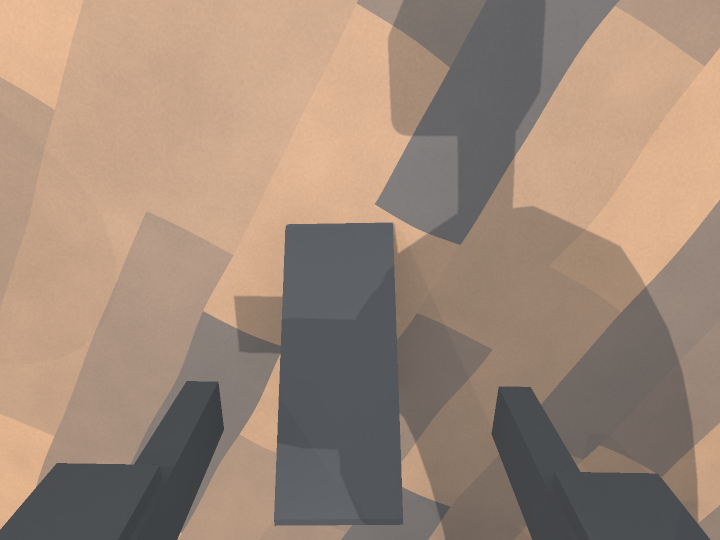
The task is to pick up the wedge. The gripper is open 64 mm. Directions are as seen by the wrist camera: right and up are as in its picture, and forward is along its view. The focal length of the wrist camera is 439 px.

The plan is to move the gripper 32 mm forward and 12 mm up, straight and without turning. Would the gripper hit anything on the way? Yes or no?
No

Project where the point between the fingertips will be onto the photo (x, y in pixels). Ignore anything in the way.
(359, 334)
